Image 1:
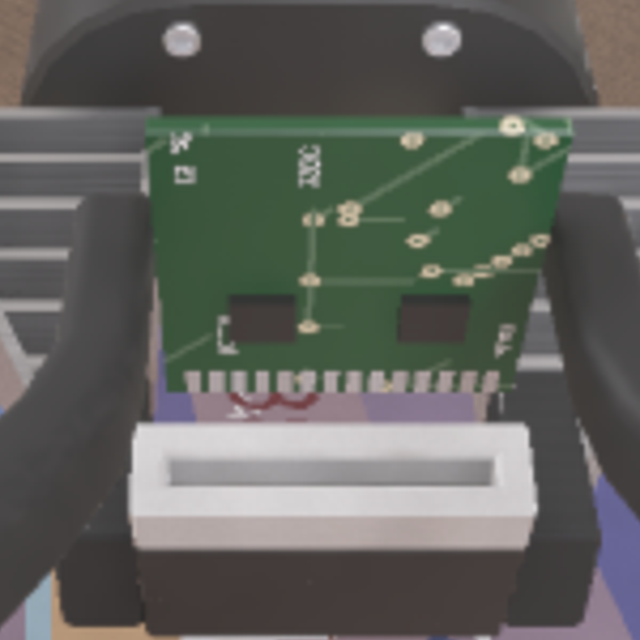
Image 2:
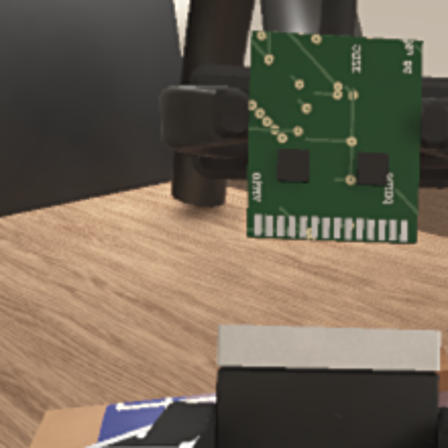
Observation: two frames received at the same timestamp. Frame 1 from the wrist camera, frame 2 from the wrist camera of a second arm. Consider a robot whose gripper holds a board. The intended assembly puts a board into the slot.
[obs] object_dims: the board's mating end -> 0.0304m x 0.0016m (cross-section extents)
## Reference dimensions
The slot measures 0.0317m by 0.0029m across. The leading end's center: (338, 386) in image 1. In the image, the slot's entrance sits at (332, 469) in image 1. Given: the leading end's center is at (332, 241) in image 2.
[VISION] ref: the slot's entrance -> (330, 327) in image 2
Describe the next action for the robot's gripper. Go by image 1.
It's lined up and straight, so guide it straight in.
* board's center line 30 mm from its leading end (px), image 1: (354, 177)
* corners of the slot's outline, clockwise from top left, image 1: (168, 456), (495, 456), (497, 482), (167, 482)
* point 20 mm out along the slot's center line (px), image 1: (340, 359)
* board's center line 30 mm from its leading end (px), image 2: (336, 72)
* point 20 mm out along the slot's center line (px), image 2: (333, 216)
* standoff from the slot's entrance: 0.0155 m
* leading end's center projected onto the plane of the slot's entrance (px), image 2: (330, 327)
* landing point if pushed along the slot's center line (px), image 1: (332, 469)
